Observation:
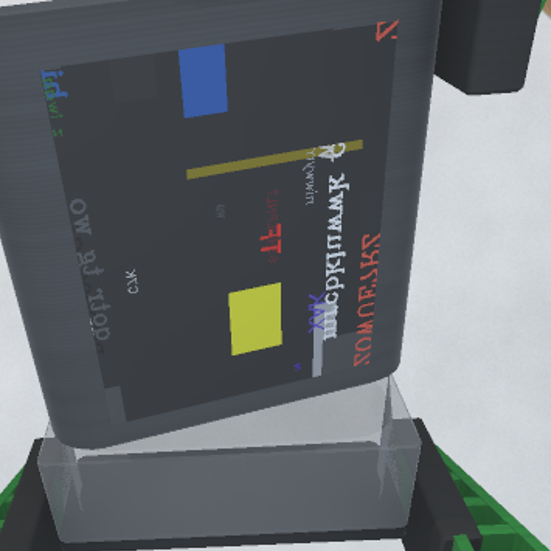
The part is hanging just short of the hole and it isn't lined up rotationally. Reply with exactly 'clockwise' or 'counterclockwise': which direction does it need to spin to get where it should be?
clockwise
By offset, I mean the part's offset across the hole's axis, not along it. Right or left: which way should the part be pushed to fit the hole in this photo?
It should be pushed to the left.
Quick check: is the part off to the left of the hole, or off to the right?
It's off to the right.
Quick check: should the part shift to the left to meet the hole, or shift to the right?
It should shift to the left.
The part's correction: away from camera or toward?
Away from the camera.
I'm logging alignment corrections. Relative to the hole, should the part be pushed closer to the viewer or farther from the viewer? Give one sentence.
It should be pushed farther from the viewer.
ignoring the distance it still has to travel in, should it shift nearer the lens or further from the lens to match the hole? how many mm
further from the lens, 8.1 mm
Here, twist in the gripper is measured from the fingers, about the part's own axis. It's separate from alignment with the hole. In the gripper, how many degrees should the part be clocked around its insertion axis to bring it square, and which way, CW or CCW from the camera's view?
15.9° CW
